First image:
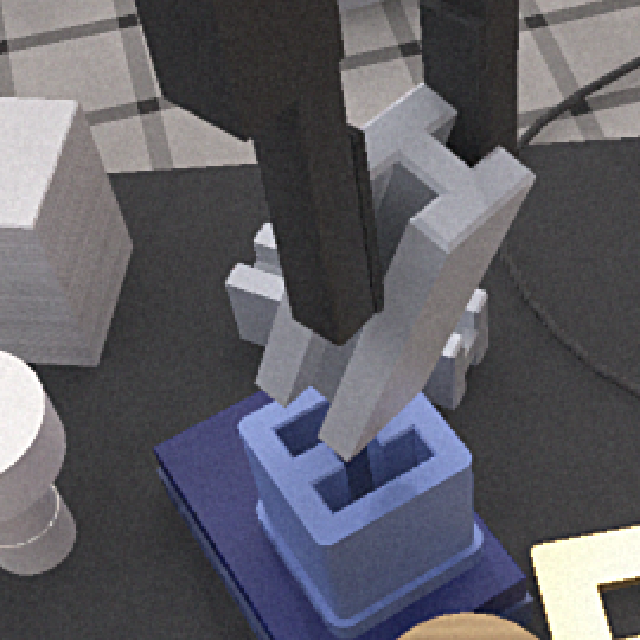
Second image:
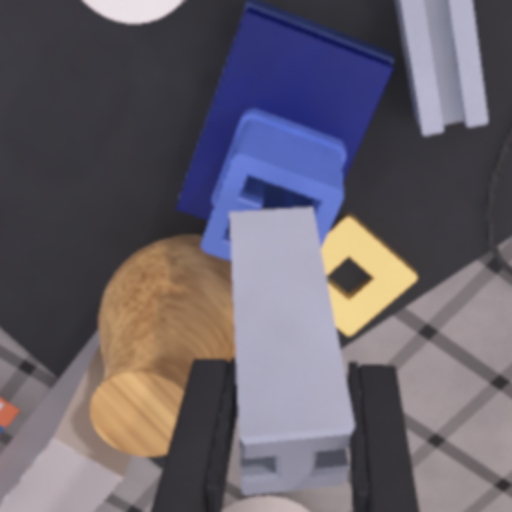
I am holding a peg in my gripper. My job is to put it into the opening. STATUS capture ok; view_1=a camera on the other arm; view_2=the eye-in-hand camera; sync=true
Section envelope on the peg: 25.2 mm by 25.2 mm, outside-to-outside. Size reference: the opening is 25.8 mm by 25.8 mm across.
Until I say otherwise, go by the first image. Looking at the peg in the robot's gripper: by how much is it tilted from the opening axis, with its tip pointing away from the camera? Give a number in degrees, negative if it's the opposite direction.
7
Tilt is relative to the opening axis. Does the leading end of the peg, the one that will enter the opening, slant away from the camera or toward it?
away
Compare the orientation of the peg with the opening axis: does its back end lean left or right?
Right
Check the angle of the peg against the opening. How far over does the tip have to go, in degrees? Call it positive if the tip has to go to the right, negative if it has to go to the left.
+18°
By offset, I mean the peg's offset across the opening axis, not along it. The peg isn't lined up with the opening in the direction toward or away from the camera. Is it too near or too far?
Too far
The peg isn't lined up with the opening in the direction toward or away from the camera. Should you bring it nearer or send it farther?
Nearer
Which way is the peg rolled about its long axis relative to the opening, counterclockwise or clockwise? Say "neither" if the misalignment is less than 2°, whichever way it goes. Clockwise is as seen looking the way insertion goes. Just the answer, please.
Counterclockwise
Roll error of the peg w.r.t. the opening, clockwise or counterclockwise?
Counterclockwise
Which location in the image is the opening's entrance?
(353, 441)
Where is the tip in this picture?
(339, 389)
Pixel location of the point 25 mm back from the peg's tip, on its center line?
(367, 323)
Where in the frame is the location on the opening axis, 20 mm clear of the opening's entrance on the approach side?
(344, 388)
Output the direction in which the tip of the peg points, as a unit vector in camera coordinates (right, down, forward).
[-0.31, 0.45, 0.84]
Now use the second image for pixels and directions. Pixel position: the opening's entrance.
(271, 221)
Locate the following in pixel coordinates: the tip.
(271, 236)
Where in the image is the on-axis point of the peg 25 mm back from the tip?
(278, 300)
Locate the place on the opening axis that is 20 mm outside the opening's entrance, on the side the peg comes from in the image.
(266, 251)
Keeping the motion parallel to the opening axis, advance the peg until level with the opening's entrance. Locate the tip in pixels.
(274, 213)
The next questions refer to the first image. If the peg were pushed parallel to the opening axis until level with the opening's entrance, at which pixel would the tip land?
(346, 431)
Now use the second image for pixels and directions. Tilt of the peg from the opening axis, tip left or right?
Left
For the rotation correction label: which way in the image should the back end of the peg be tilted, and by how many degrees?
Left, 11°
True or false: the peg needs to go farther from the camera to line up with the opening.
True
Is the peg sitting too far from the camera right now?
No
